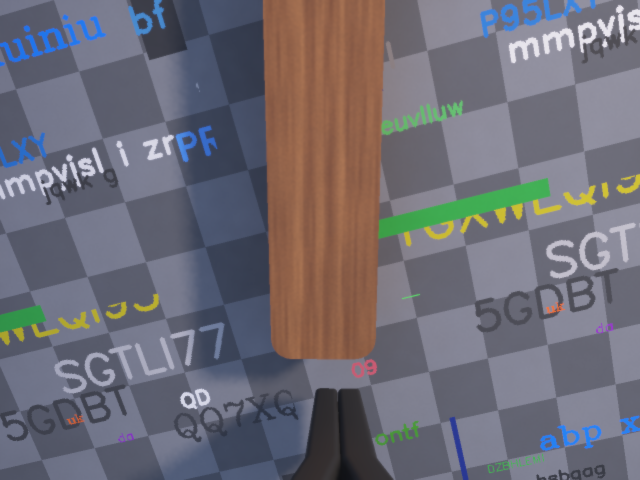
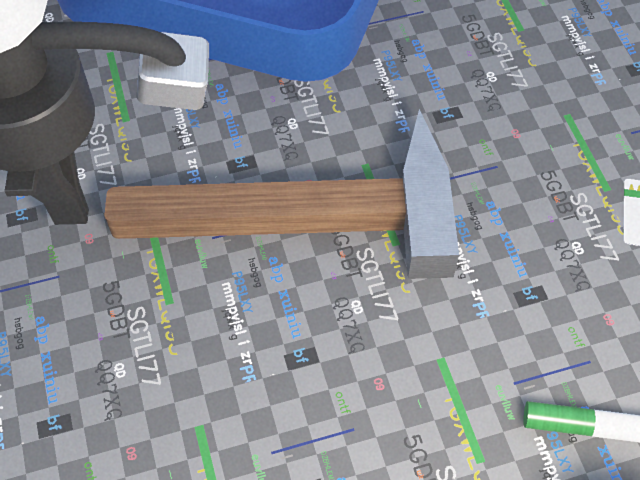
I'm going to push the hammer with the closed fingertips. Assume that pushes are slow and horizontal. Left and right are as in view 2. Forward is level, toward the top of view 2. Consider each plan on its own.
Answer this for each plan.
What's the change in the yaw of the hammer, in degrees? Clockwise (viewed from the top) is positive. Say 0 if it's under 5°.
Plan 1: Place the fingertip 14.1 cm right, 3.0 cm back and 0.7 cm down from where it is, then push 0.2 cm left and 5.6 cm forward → 22
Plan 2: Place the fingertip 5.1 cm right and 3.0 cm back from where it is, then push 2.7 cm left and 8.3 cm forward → 19
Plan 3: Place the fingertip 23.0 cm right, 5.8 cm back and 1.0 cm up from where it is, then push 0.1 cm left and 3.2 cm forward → 0
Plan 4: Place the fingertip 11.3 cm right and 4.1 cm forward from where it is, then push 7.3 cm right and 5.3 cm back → -39
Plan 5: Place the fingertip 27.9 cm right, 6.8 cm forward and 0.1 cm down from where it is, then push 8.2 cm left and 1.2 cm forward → -28
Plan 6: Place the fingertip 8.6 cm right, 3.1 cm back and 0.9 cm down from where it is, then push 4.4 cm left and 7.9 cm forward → 19
